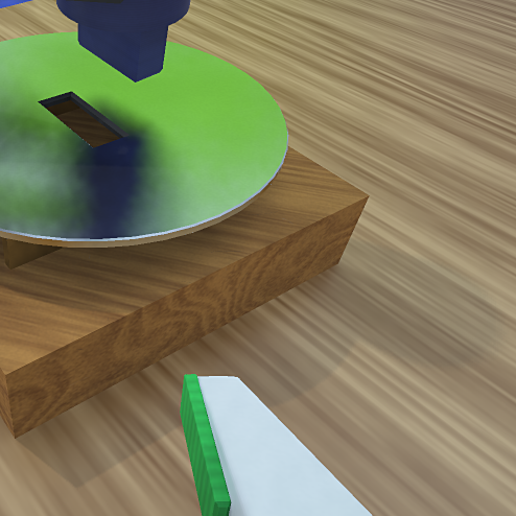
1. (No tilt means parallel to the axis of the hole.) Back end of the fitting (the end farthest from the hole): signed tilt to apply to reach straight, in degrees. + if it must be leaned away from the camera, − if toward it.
4°
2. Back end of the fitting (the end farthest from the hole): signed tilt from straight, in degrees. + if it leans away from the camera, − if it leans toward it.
-4°
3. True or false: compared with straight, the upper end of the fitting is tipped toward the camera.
True
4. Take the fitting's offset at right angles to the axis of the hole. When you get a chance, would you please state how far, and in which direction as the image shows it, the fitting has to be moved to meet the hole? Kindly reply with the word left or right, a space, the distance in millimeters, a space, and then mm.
left 10.5 mm
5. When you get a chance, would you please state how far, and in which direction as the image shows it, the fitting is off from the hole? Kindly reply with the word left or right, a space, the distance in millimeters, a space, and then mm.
right 10.5 mm
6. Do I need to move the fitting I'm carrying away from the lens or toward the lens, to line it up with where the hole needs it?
I need to move it toward the lens.
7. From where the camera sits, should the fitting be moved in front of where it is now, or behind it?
in front
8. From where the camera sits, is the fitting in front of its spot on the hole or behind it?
behind
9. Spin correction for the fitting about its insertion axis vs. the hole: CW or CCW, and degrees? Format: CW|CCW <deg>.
CW 4
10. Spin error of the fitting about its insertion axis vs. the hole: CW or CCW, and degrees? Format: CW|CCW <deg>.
CCW 4
